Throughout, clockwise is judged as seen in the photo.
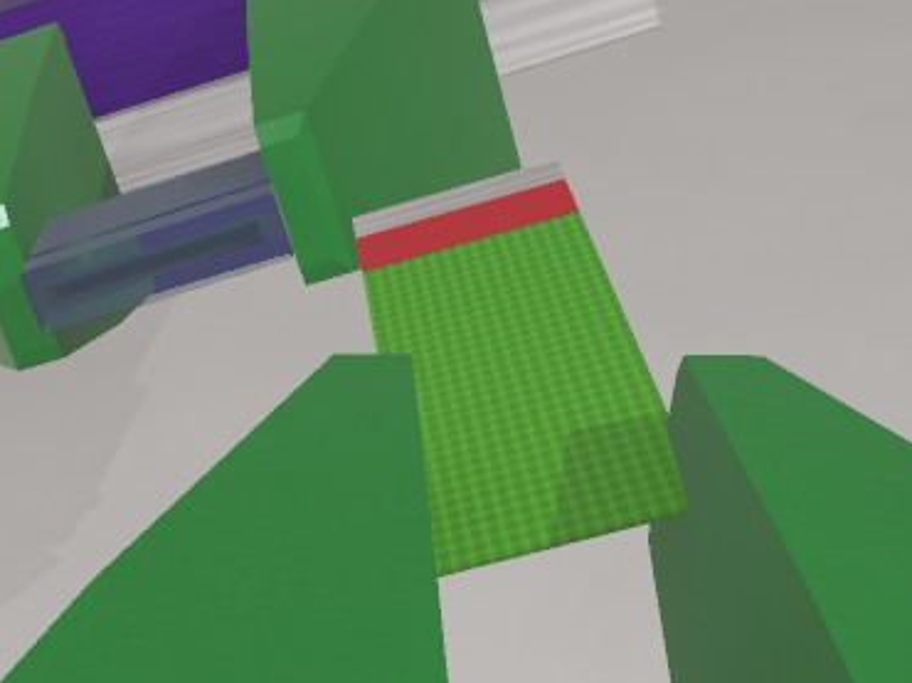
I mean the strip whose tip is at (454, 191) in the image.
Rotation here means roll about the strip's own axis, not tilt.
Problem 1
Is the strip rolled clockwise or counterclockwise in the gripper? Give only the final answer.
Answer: Counterclockwise

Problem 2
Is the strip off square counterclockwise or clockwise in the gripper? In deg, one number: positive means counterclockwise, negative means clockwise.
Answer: 16
